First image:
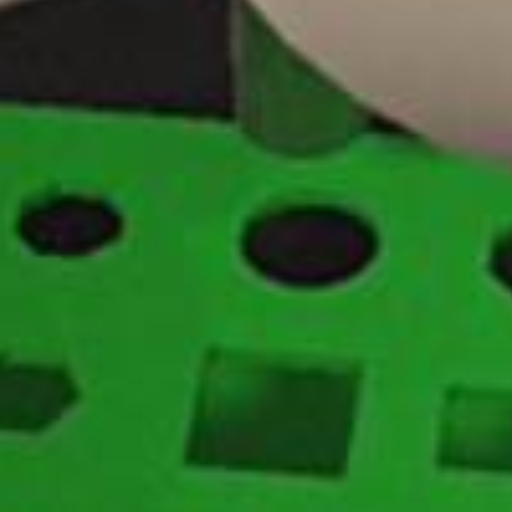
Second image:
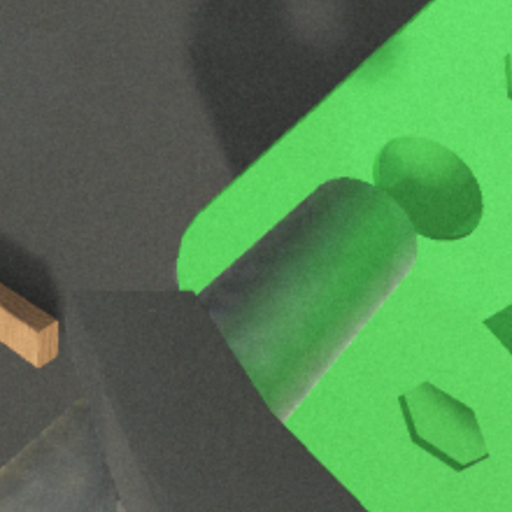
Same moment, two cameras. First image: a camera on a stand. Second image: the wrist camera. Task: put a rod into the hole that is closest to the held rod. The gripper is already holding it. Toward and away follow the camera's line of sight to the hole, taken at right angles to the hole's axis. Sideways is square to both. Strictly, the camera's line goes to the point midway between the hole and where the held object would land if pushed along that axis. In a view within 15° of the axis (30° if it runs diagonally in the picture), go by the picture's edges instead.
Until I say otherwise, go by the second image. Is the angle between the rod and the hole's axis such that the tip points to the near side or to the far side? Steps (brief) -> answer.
If it were straight, the rod would be seen about 36° from end-on
It's seen about 34° from end-on
Its back end leans 36 - 34 = 2° to the near side, so its tip points to the far side
Answer: Far side
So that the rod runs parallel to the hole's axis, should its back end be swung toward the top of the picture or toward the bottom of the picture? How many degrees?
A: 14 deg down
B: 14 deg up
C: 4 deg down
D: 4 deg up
D
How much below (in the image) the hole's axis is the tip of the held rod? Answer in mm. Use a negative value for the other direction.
-0.8
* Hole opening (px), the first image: (309, 238)
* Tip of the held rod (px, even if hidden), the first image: (303, 116)
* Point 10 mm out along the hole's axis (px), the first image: (308, 161)
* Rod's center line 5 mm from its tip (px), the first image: (303, 79)
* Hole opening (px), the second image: (425, 187)
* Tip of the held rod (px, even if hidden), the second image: (364, 226)
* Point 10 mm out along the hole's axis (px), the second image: (390, 215)
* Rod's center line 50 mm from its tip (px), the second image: (135, 461)
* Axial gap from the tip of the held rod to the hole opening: 14.9 mm
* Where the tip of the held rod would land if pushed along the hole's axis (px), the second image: (418, 184)
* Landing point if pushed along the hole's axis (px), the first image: (306, 232)
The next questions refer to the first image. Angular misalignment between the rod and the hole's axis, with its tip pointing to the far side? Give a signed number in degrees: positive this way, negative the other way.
+4
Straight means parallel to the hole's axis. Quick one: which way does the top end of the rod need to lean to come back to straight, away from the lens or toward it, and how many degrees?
Away from the lens, 4°
